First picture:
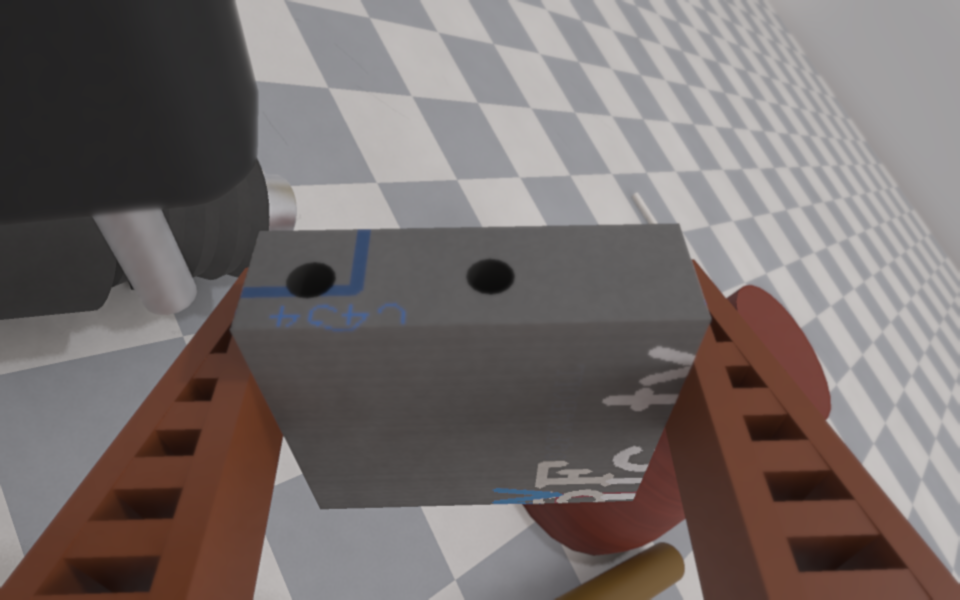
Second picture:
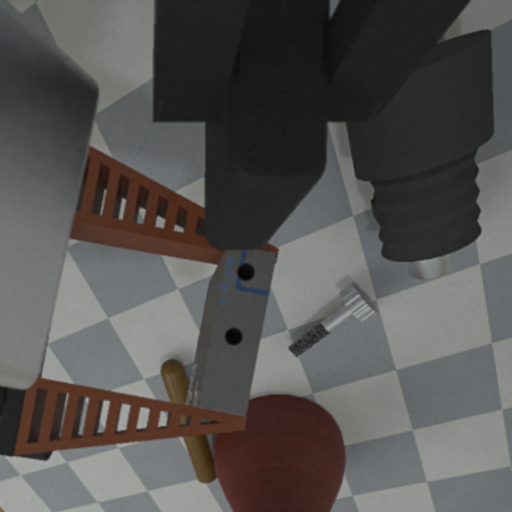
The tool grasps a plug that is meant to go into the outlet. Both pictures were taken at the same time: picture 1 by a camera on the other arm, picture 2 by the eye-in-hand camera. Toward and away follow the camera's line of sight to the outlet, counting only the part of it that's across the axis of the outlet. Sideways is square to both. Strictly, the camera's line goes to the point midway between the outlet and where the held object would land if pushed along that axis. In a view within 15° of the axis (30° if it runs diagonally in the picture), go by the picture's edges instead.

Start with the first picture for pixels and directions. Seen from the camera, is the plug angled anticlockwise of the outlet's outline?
Yes
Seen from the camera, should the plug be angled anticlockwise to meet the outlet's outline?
No
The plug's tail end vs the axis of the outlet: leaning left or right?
right
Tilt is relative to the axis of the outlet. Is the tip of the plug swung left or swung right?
It's swung left.
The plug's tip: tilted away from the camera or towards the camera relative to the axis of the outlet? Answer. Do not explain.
away
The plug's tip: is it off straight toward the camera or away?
Away, by 2°.
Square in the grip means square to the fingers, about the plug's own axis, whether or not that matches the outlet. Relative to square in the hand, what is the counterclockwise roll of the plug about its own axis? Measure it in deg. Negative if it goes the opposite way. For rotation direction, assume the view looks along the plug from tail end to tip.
0
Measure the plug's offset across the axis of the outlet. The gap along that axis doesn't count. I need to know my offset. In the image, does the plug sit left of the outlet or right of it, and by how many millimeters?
Left of it, 29.8 mm
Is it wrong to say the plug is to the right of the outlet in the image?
Yes
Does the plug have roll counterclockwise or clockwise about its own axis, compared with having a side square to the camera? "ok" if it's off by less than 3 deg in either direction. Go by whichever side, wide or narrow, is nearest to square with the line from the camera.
clockwise
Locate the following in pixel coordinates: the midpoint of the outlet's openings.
(401, 278)
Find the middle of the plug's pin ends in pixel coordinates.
(54, 313)
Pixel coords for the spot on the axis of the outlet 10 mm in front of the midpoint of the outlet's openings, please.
(390, 206)
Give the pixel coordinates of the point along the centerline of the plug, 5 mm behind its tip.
(24, 274)
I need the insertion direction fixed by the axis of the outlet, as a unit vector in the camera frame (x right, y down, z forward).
[0.00, 0.65, 0.76]
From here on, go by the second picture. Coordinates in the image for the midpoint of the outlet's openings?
(239, 304)
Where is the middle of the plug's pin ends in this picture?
(227, 190)
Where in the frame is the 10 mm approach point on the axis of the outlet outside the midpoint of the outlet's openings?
(247, 297)
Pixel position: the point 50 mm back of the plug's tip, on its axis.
(271, 77)
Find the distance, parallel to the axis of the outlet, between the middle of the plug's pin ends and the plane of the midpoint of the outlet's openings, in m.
0.0076 m
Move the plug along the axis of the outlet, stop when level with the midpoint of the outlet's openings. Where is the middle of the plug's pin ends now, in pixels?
(223, 201)
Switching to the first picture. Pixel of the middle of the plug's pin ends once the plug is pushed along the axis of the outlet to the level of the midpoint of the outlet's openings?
(95, 364)
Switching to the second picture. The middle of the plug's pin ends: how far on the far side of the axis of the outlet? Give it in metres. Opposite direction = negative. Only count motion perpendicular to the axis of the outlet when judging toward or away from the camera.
0.0232
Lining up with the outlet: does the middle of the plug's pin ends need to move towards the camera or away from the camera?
towards
